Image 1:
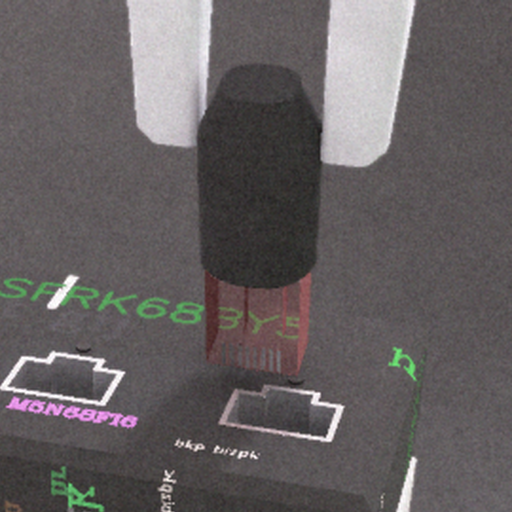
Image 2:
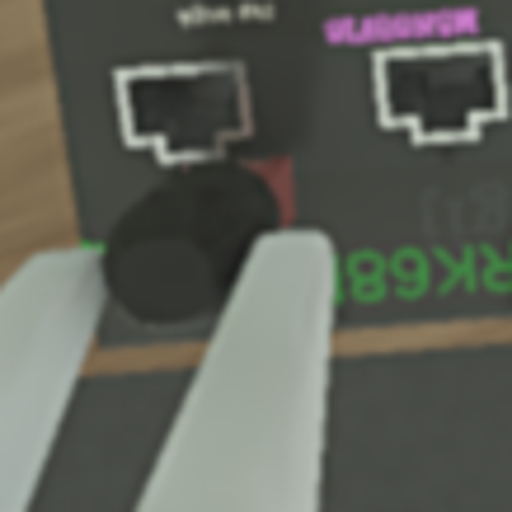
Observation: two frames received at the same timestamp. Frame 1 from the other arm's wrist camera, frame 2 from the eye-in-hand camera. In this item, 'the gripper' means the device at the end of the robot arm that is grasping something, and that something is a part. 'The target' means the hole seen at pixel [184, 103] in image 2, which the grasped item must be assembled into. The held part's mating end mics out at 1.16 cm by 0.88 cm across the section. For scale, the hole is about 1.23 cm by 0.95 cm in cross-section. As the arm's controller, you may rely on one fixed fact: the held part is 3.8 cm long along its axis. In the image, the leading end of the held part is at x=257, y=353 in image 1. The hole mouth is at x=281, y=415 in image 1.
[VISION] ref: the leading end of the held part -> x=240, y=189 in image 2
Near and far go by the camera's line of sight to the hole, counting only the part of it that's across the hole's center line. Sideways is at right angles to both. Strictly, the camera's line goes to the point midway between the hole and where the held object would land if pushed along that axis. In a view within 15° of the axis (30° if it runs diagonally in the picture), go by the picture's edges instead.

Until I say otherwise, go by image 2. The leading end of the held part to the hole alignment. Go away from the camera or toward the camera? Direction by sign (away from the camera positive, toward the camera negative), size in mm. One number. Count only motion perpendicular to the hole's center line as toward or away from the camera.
-5.8
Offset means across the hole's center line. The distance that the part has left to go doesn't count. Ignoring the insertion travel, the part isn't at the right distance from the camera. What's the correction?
Bring it closer to the camera.
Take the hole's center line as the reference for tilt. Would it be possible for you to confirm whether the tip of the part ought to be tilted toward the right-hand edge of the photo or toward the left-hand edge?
It ought to be tilted toward the left-hand edge.
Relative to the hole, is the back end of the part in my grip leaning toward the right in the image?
No
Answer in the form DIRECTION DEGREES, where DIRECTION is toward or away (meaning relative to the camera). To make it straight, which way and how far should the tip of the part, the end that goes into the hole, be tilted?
toward 11
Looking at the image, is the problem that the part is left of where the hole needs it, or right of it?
It's right of it.
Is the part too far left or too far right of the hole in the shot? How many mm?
Right, 9.3 mm
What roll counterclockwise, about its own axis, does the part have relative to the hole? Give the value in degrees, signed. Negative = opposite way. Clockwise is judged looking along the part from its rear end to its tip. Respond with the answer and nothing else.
0
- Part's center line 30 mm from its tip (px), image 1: x=259, y=148
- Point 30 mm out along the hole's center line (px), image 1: x=300, y=181
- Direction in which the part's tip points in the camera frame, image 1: [0.06, 0.66, 0.75]
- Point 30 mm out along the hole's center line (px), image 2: x=124, y=222
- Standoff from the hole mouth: 2.5 mm
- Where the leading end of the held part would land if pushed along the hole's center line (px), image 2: x=243, y=180
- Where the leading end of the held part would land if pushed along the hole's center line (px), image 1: x=256, y=371
